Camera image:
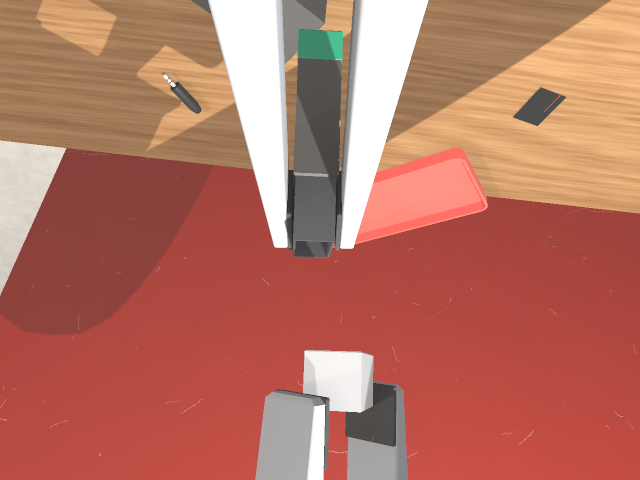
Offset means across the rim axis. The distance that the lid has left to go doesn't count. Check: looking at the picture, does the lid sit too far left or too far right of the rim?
Too far right
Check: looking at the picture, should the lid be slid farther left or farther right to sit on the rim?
Farther left
